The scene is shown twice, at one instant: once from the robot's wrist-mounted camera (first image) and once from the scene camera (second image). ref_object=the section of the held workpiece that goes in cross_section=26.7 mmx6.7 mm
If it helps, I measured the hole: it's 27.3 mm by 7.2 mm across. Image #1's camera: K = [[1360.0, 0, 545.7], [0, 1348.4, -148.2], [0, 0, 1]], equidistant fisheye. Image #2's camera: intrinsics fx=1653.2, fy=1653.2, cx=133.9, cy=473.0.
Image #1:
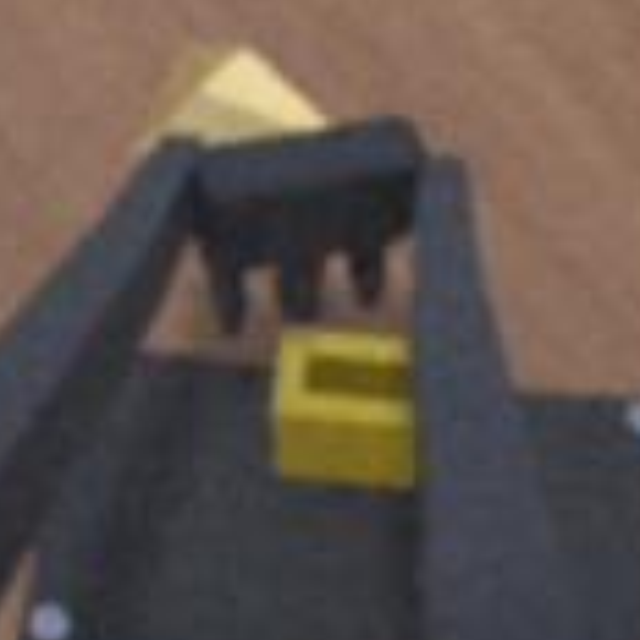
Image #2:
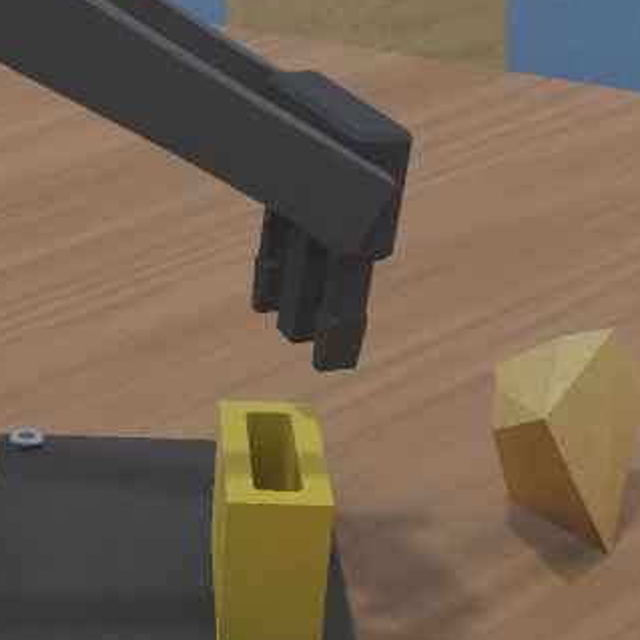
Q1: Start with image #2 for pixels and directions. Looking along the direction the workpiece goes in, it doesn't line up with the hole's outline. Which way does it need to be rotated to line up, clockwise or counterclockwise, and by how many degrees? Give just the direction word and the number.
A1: clockwise 23
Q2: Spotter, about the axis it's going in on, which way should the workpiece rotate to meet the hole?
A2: Clockwise
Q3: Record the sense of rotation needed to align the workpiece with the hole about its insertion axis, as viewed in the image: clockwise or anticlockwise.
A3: clockwise
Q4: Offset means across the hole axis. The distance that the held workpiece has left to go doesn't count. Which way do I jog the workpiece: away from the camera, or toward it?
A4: toward
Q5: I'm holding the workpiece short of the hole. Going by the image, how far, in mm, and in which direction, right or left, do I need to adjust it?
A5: 3 mm, left
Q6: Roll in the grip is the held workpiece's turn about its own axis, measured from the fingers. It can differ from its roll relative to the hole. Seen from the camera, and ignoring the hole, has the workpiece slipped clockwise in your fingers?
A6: No
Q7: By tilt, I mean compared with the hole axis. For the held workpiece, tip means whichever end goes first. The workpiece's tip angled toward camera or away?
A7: away
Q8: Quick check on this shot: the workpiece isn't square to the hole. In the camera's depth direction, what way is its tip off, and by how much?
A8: Away from the camera, 3°
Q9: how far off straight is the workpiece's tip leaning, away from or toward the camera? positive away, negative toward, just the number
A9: +3°
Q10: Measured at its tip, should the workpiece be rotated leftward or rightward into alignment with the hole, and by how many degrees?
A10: Rightward, 4°
